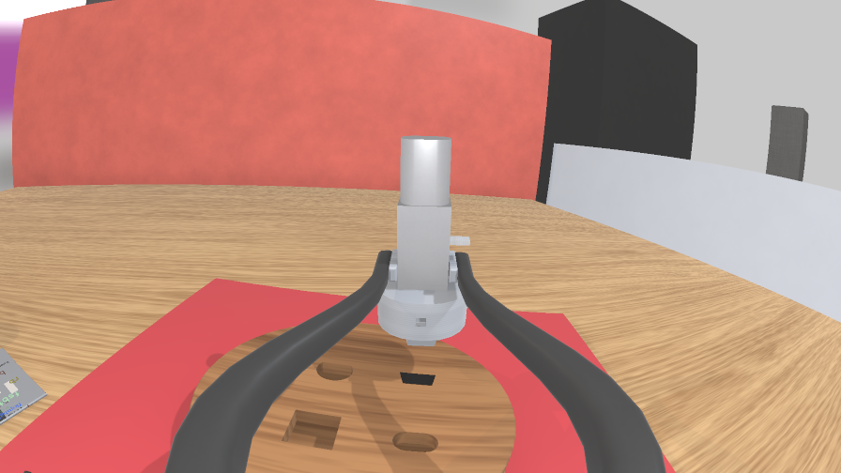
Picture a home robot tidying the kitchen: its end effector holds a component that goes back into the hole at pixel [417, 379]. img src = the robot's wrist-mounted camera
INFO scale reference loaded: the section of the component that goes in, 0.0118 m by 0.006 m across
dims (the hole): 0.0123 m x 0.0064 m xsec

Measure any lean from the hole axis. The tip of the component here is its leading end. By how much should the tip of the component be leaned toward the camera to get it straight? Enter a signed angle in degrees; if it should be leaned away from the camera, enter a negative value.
7°

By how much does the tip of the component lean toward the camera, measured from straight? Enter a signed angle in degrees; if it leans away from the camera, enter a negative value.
-7°

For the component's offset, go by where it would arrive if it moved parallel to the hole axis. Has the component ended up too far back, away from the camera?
Yes

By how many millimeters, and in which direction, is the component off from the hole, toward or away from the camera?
10 mm away from the camera

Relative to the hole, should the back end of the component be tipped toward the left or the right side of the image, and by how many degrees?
Toward the right side, 4 degrees

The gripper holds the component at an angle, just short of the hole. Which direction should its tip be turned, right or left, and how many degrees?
Left, 4 degrees

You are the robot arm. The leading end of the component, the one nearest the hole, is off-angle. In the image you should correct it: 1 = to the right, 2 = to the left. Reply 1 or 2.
2
